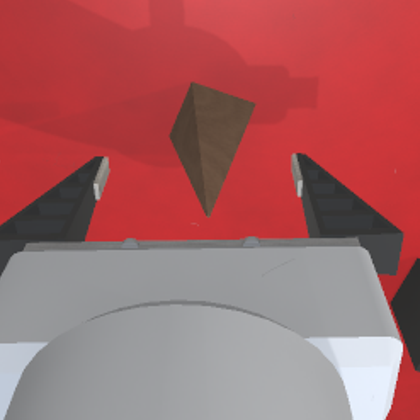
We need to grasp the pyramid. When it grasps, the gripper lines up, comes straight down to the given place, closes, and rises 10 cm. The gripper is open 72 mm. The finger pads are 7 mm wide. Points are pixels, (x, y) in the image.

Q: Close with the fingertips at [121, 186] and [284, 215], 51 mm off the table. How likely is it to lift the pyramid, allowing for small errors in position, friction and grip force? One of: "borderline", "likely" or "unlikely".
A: borderline
